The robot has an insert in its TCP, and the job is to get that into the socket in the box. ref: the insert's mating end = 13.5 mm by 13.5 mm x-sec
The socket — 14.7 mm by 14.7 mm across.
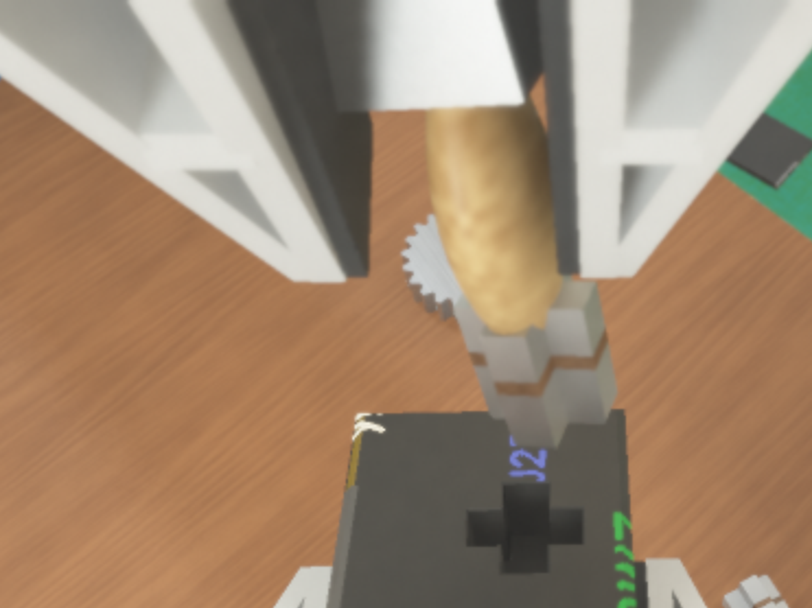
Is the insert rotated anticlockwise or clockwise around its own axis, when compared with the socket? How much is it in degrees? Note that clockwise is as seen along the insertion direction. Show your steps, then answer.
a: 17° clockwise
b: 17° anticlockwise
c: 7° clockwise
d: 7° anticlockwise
Across its tip, its midline runs from x=501, y=405 to x=610, y=410
Matched to the socket, that would run from x=498, y=416 to x=612, y=399
So it's rolled about 17° clockwise
Answer: a
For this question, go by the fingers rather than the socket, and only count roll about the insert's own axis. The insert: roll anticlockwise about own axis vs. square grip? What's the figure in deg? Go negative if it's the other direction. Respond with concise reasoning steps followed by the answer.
Across its tip, its midline runs from x=501, y=405 to x=610, y=410
Square in the fingers, that would run from x=497, y=416 to x=612, y=399
So it's rolled about 17° clockwise
Answer: -17
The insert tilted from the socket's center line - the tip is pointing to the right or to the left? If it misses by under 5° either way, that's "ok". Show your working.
Tip at x=554, y=408
30 mm back along its center line: x=478, y=121
If it were straight, that would be at x=536, y=131
The difference has a component of 56.9 px to the left
At about 12.12 px/mm, that's 56.9 / 12.12 = 4.7 mm
Its tail end leans asin(4.7 / 30) = 9° that way, so its tip points to the right
Answer: right
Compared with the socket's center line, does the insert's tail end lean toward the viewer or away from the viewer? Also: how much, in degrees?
away, 6°
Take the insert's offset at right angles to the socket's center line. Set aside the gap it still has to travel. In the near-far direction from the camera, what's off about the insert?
It's too far from the camera.
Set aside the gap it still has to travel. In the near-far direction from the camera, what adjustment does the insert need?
Move it nearer the camera.
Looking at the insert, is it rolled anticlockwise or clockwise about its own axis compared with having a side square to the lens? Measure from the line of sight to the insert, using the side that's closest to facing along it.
clockwise
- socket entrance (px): x=525, y=525
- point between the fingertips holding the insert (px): x=464, y=201
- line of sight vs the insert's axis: 53°
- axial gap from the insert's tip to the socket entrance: 18.7 mm
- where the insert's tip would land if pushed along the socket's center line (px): x=562, y=518
